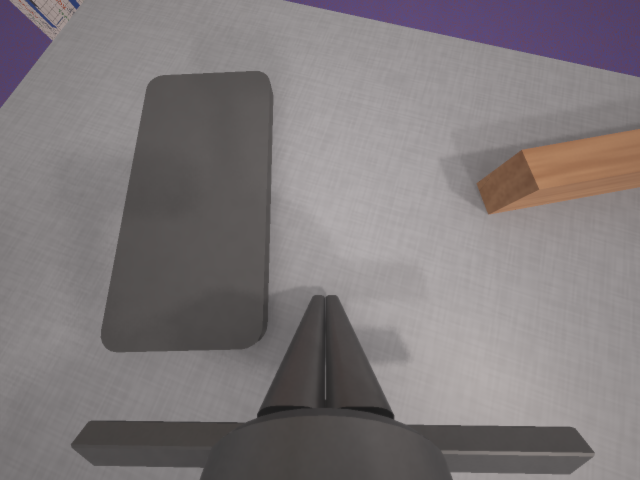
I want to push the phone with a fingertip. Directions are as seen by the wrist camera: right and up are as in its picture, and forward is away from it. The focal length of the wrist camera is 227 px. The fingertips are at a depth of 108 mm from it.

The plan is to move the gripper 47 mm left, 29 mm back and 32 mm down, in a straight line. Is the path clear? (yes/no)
yes

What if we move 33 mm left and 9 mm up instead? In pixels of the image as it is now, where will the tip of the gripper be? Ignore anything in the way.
(256, 286)

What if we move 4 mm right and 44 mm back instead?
(343, 350)

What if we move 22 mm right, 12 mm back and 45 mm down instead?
(377, 421)

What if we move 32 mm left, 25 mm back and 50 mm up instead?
(238, 187)
